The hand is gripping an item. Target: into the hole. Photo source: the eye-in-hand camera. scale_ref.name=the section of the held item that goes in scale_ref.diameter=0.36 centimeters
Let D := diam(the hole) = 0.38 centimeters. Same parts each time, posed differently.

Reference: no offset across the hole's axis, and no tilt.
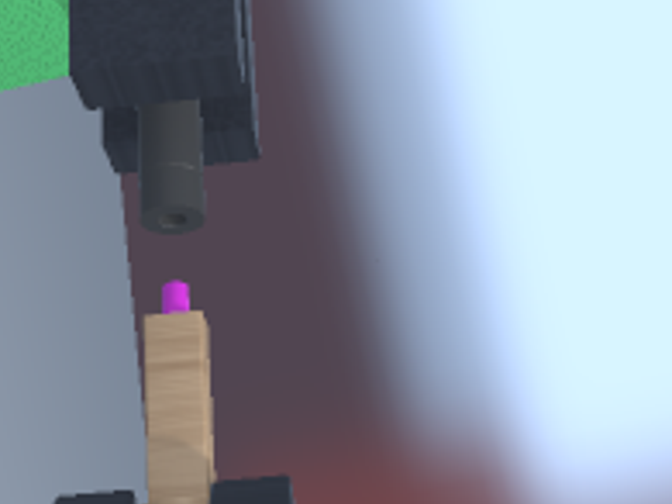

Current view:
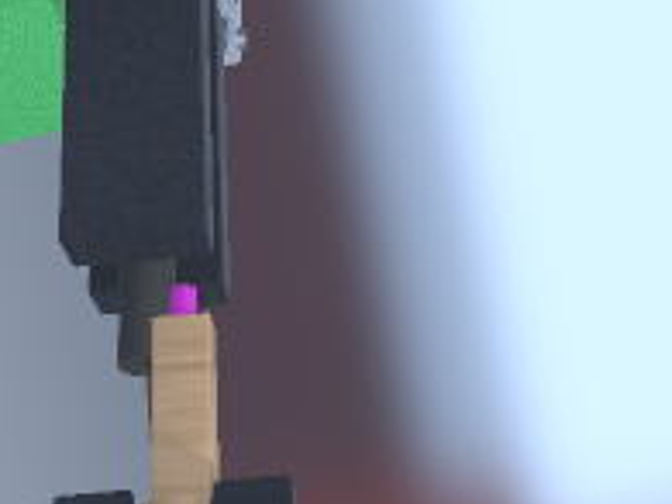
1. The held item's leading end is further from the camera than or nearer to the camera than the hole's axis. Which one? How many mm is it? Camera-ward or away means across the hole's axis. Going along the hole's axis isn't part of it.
nearer, 28 mm

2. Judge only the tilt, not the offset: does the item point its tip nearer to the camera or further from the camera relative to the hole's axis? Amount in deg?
0°

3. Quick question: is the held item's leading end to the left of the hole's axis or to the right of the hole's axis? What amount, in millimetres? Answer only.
right, 5 mm

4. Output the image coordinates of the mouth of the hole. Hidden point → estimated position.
(146, 366)

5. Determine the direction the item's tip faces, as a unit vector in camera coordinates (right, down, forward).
[-0.06, -0.90, 0.42]
